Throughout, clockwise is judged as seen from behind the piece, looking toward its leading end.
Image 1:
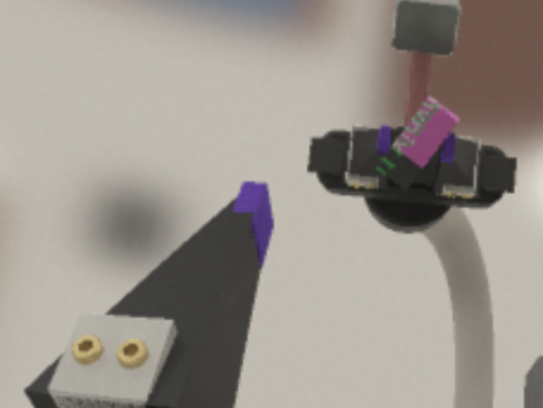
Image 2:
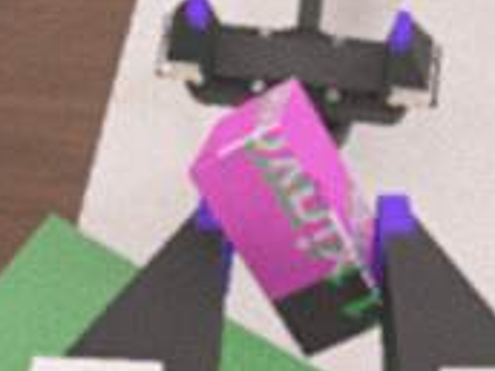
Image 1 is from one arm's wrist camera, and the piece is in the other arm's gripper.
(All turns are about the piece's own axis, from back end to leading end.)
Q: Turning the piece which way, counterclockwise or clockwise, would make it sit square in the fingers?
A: Clockwise
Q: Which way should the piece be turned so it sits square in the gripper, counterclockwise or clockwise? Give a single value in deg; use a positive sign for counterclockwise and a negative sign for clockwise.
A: -30
